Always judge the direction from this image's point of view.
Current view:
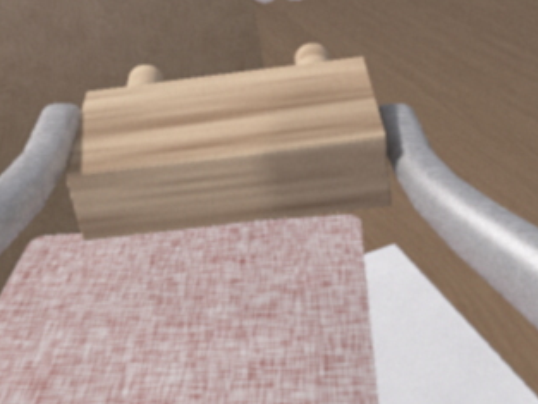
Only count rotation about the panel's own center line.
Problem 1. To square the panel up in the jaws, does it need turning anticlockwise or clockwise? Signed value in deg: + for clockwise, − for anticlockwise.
8
